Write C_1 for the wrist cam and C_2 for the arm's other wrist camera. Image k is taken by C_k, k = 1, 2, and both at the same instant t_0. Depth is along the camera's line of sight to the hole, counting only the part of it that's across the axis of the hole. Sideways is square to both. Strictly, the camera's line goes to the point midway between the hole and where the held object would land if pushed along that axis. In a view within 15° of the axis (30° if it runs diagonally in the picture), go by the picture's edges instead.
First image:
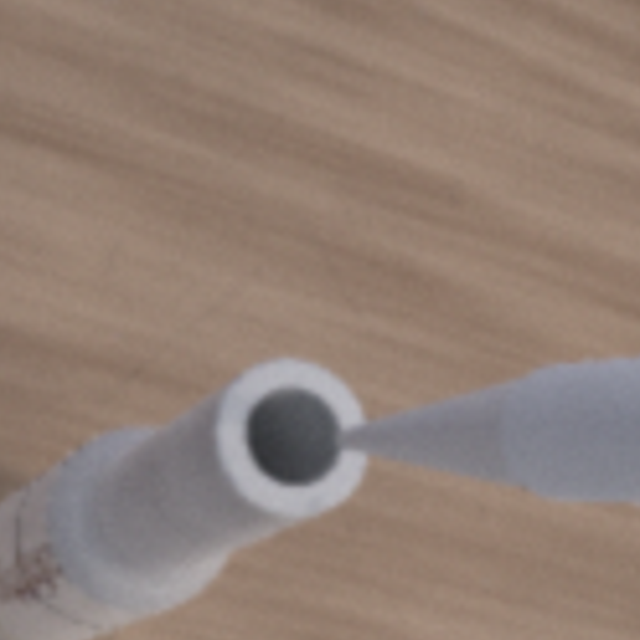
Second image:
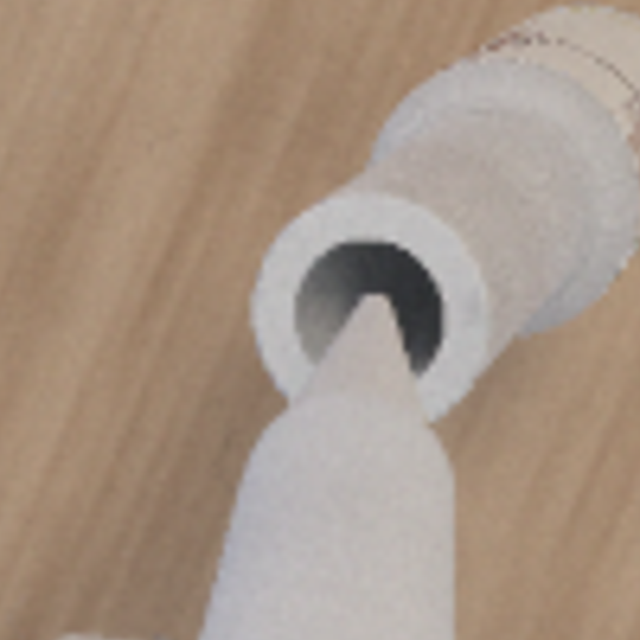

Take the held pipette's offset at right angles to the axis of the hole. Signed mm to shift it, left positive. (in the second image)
2.3 mm
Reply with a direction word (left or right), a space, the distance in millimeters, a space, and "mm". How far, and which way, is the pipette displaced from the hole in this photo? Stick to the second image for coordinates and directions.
right 2.3 mm
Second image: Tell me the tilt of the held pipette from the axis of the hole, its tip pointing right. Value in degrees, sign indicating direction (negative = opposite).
-10
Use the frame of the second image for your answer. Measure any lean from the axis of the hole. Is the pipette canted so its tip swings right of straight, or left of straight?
Left
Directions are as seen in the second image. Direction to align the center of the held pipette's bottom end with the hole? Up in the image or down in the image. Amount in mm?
down, 2.3 mm
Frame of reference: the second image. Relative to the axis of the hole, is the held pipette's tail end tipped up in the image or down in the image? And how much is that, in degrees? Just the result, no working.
down, 1°
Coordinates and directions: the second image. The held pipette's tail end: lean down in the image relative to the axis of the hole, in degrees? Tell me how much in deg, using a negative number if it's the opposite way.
1
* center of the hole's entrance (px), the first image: [294, 436]
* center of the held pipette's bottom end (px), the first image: [344, 439]
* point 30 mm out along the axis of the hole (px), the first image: [393, 383]
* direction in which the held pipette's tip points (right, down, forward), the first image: [-0.46, 0.00, 0.89]
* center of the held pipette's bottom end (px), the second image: [374, 308]
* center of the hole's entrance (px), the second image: [369, 316]
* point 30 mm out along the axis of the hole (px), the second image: [280, 396]
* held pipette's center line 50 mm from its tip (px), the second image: [350, 484]
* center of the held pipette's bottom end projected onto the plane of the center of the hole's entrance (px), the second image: [398, 287]
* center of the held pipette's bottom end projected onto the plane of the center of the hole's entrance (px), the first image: [316, 453]
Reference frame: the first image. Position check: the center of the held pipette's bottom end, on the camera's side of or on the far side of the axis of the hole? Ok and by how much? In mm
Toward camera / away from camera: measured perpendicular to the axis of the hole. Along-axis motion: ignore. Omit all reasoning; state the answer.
far side, 1.5 mm
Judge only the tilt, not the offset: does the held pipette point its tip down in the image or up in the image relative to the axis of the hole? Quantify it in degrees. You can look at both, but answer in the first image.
up, 9°
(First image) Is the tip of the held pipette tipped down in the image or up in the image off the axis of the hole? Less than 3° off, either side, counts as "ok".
up
